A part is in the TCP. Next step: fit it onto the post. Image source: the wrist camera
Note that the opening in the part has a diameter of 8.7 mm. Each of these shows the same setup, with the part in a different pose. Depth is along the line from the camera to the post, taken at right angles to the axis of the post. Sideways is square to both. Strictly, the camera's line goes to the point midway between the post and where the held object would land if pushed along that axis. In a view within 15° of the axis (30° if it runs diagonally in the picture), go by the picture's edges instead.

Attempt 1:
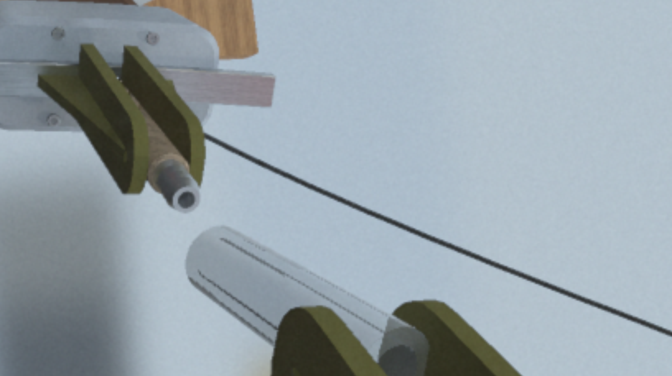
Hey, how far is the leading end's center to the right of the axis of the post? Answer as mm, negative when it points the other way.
-1.3
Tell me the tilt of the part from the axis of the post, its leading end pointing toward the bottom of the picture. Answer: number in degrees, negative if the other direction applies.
+11

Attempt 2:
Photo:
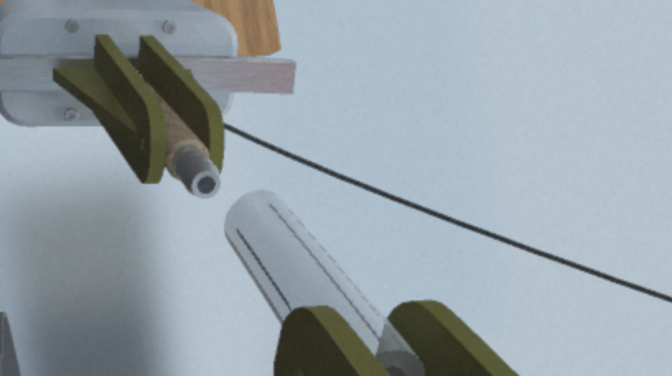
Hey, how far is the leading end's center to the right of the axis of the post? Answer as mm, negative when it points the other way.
+4.6
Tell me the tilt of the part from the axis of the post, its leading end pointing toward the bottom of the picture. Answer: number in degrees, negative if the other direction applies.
-1

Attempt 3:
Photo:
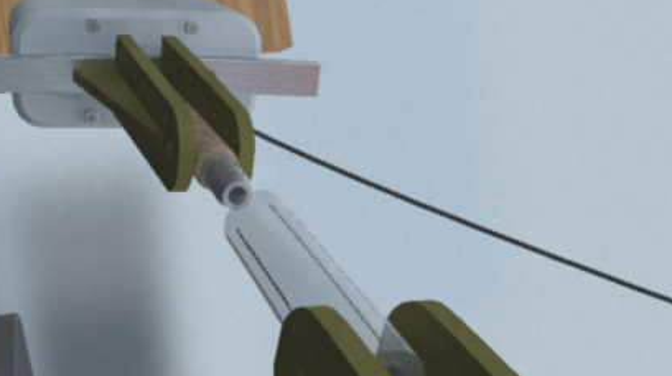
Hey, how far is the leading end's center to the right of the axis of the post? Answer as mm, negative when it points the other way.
0.0
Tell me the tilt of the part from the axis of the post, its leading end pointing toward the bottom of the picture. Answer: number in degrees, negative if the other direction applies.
0

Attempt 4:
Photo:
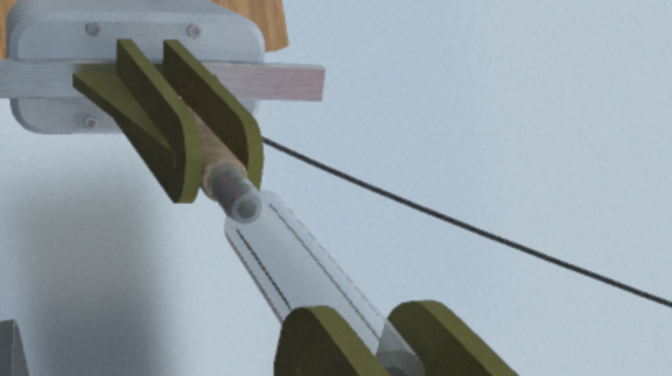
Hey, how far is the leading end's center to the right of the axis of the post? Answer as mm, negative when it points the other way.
0.0
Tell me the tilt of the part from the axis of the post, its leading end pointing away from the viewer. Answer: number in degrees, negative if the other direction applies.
0
